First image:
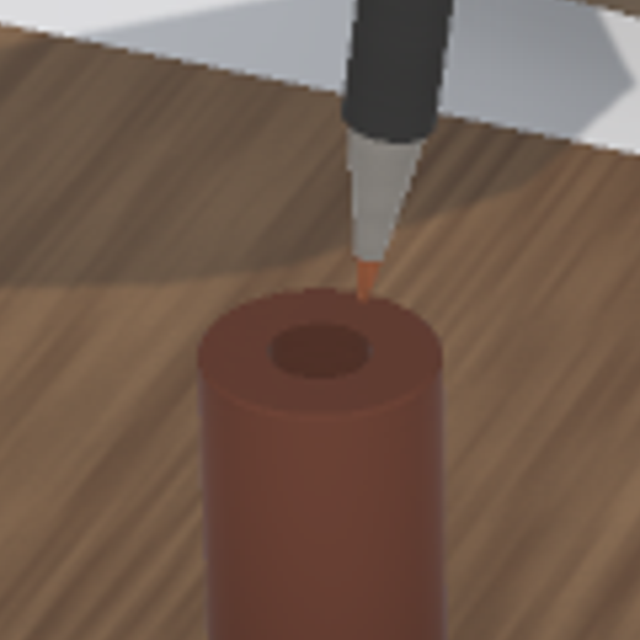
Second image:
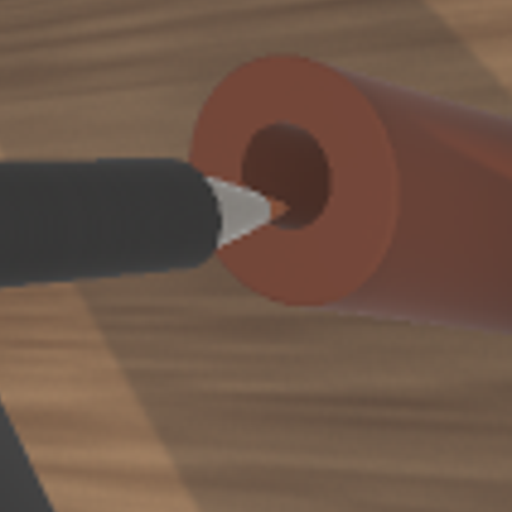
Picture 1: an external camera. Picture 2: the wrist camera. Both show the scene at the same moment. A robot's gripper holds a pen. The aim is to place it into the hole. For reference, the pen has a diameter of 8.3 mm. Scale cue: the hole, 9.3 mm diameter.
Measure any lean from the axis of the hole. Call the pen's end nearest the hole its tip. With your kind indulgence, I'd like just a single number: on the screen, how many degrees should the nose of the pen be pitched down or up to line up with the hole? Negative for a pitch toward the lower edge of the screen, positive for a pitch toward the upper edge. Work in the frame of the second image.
-6.2°
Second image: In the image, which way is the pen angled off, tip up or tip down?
Tip up
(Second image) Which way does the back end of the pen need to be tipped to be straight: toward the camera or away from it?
The back end needs to be tipped away from the camera.
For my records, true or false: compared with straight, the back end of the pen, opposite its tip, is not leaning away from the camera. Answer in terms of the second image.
True
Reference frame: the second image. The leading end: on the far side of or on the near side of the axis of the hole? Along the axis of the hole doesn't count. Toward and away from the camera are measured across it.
Near side
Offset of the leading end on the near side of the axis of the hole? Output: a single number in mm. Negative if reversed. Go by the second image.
3
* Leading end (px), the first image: (363, 298)
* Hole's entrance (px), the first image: (319, 350)
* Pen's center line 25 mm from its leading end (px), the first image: (398, 51)
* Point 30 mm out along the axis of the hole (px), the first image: (312, 52)
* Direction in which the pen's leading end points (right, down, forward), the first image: [-0.19, 0.79, 0.59]
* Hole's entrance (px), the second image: (285, 175)
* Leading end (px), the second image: (282, 207)
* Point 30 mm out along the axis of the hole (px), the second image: (85, 131)
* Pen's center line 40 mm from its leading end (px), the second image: (18, 221)
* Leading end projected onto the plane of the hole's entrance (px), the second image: (311, 213)
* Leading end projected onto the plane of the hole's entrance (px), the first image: (364, 346)
